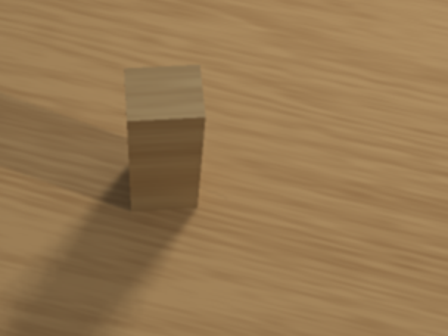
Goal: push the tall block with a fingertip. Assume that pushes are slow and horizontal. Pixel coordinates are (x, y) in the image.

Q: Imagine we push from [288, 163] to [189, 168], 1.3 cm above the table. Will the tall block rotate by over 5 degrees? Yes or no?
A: No
